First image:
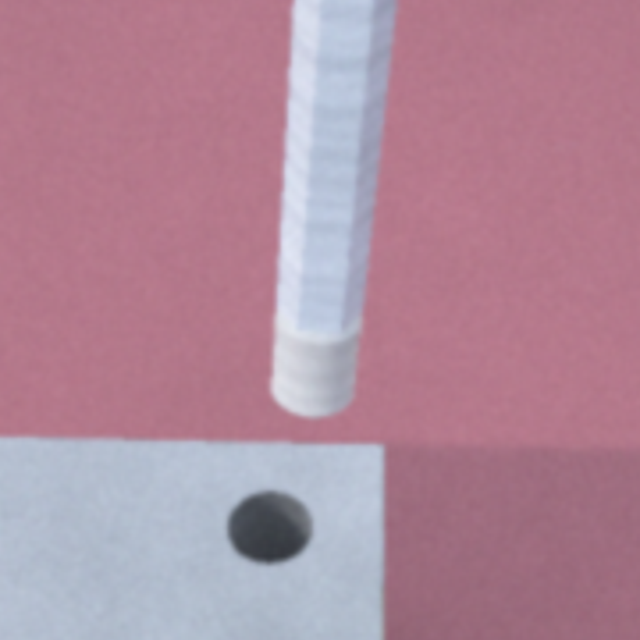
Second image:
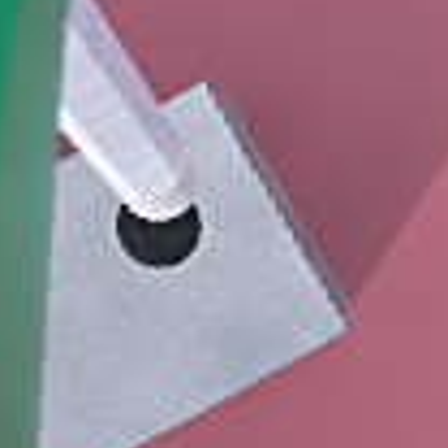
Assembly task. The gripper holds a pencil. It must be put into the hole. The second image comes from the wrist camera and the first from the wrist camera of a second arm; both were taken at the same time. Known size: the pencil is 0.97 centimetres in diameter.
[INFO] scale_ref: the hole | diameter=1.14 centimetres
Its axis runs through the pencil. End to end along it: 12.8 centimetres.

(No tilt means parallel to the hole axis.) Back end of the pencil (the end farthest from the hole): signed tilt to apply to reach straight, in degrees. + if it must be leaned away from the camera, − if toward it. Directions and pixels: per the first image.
-12°

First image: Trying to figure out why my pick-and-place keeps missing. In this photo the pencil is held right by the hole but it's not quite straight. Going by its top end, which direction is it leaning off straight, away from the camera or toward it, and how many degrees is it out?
Away from the camera, 12°

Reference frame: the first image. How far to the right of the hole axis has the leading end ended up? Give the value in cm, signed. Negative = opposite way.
0.58

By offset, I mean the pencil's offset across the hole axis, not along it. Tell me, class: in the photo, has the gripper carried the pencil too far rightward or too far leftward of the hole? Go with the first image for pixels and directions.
It has carried it too far rightward.

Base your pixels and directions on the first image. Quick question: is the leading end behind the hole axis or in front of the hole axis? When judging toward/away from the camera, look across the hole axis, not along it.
Behind

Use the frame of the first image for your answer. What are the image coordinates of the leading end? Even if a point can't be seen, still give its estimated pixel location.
(312, 396)

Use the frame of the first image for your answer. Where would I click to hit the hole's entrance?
(270, 527)

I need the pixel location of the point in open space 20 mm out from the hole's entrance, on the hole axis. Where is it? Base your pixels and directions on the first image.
(265, 437)

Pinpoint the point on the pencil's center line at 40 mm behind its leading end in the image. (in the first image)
(338, 86)

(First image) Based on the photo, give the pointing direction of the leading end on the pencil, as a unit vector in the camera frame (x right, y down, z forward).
[-0.07, 0.70, 0.71]

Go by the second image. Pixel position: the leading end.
(160, 181)

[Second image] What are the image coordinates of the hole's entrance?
(158, 226)

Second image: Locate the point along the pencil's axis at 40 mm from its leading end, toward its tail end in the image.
(93, 92)

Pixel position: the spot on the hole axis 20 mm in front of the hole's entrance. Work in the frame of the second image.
(139, 230)

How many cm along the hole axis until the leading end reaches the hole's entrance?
2.36 cm

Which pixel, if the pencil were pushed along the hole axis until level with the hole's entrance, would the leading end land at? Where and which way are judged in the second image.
(181, 181)

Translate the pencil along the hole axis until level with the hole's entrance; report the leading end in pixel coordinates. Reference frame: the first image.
(313, 504)

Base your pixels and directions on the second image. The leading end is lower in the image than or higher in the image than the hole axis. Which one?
Higher

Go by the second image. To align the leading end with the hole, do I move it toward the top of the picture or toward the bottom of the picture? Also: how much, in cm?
Down, 0.60 cm
